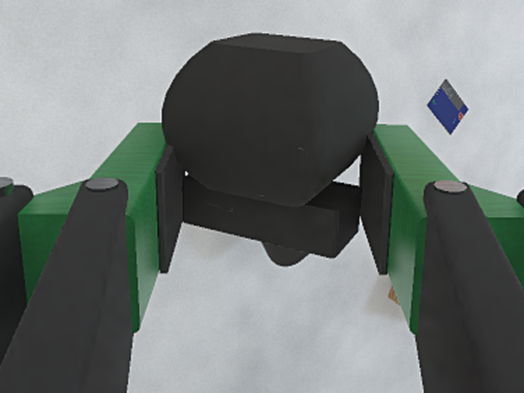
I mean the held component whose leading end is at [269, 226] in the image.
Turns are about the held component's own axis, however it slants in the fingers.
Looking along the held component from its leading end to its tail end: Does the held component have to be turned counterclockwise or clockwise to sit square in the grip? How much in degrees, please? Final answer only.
26 deg clockwise
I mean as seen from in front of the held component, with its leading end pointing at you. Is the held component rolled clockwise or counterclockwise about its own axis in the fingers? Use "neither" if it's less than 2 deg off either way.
counterclockwise
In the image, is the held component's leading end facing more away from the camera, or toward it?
away
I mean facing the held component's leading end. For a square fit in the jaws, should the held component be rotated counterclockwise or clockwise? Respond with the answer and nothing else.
clockwise
